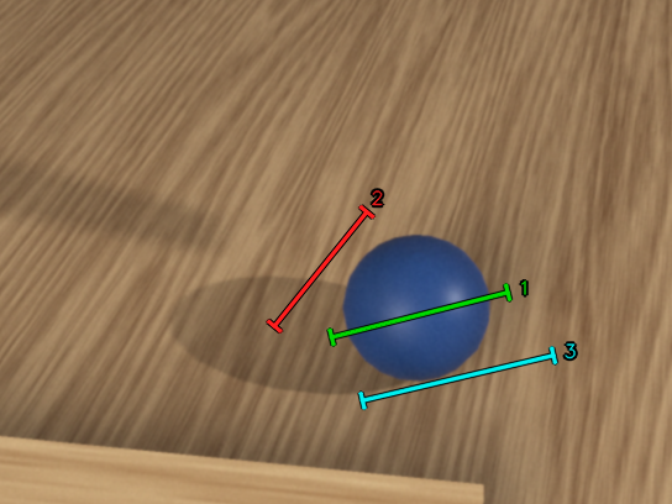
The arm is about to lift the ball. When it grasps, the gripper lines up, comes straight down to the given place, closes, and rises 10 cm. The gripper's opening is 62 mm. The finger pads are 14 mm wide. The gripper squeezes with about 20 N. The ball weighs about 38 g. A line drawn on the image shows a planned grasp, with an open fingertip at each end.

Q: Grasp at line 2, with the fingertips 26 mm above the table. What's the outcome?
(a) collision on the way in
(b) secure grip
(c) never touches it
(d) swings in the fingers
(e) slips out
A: c
